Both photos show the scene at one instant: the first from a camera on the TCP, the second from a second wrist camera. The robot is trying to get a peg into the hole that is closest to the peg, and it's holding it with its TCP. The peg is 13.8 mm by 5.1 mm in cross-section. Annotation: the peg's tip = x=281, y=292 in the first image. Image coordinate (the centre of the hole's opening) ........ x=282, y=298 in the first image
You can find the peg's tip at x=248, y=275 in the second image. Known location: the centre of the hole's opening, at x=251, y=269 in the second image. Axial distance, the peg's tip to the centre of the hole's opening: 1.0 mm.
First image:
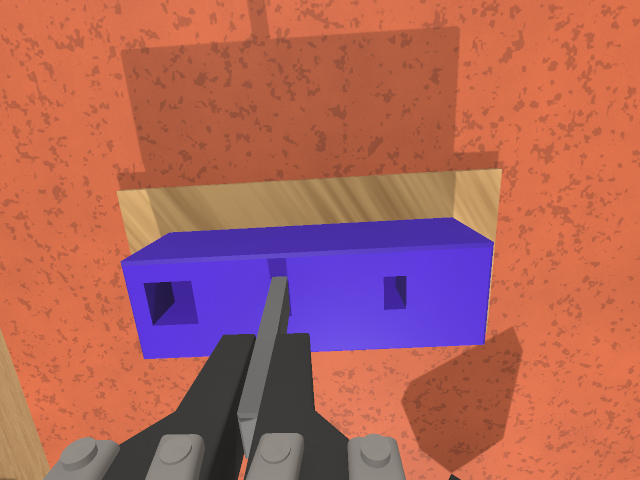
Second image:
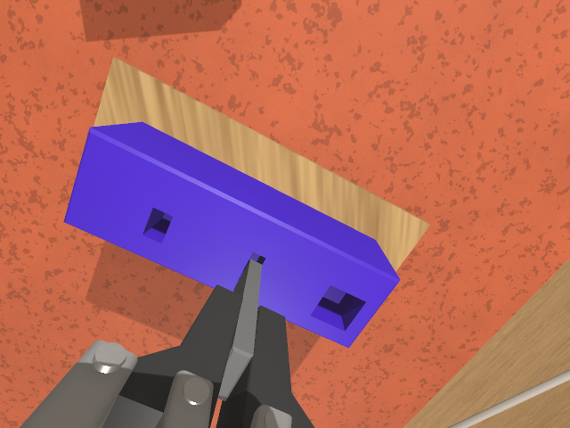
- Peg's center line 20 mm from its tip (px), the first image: x=274, y=330
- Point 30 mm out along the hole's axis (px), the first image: x=268, y=348
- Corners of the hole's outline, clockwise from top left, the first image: x=272, y=280, x=288, y=279, x=291, y=316, x=276, y=316
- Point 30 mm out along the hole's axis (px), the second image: x=239, y=319
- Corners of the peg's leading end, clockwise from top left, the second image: x=251, y=260, x=260, y=264, x=245, y=290, x=236, y=286
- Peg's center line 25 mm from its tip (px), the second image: x=241, y=308
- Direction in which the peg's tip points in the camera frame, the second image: [-0.04, -0.22, 0.97]
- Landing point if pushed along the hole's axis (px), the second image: x=248, y=274
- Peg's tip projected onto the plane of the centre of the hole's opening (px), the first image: x=281, y=291
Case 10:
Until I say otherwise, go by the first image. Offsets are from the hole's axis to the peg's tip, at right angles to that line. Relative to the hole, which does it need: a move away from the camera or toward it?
away
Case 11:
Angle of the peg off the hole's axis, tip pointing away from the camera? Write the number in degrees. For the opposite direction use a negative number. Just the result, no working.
-7
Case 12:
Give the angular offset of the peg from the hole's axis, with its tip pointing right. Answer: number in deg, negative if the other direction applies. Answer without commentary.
-3
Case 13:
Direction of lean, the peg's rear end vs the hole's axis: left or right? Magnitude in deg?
3° right
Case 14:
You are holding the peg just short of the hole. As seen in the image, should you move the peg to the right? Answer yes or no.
Yes
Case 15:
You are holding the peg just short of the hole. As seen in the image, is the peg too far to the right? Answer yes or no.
No
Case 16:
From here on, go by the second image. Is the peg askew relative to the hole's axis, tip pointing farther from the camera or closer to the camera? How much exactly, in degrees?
8° farther
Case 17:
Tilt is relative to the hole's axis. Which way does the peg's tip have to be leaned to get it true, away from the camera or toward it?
Toward
